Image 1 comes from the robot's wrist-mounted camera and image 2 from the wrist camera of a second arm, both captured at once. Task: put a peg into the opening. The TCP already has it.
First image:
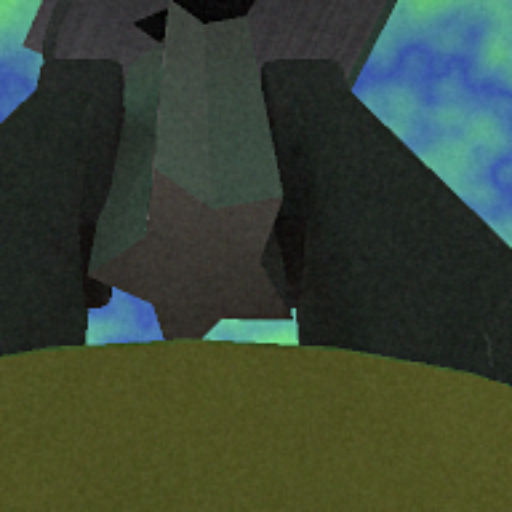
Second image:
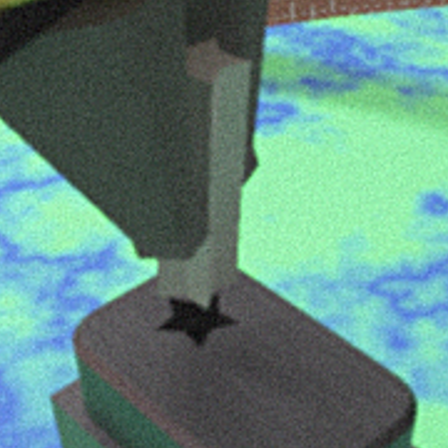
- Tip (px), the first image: (195, 59)
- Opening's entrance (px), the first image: (197, 30)
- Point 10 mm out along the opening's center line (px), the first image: (196, 60)
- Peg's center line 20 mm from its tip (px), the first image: (196, 123)
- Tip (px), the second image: (194, 279)
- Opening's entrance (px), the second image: (196, 317)
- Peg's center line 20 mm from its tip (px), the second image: (195, 193)
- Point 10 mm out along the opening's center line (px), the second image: (194, 277)
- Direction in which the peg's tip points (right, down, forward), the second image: [-0.05, 0.62, 0.78]
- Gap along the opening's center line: 0.95 cm
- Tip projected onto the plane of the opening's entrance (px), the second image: (196, 317)
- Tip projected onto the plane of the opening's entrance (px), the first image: (197, 30)
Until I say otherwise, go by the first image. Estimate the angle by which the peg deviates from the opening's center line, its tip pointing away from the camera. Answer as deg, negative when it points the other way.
+4.1
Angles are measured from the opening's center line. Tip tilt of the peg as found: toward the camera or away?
As found, the tip is tilted 4.1° away from the camera.
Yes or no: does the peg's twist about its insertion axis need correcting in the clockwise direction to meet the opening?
Yes
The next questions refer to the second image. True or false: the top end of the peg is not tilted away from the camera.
True
